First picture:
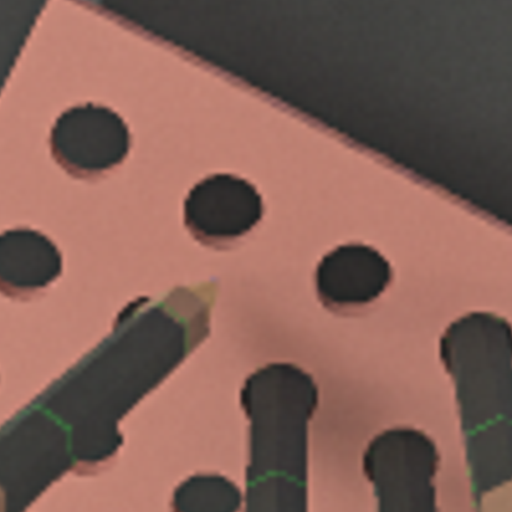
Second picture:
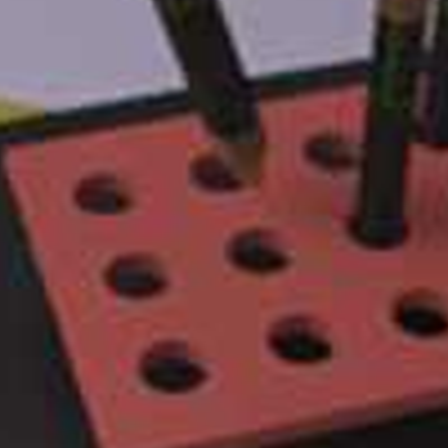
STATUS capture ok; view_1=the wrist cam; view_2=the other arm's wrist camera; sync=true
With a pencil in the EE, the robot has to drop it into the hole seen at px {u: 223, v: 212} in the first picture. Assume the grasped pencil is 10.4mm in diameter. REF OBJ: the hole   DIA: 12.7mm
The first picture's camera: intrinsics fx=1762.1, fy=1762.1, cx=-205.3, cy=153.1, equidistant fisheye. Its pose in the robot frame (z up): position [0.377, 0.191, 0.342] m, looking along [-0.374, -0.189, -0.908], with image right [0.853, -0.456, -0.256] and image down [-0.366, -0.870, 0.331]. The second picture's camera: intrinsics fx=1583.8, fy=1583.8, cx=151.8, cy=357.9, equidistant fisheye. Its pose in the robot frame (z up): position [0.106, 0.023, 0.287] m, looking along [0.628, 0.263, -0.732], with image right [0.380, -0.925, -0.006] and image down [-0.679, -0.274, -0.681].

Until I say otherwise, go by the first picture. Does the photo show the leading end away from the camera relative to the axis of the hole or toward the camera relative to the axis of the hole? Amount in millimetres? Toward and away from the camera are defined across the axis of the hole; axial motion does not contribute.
away, 11 mm
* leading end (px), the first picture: (218, 281)
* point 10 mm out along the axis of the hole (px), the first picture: (221, 236)
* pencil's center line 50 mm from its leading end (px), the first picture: (76, 410)
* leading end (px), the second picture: (260, 193)
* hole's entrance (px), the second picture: (221, 172)
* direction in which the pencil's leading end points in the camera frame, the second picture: [0.27, 0.48, 0.84]
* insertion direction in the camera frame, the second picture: [0.01, 0.68, 0.73]
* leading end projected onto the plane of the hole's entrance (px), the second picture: (260, 200)
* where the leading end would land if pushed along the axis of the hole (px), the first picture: (218, 277)
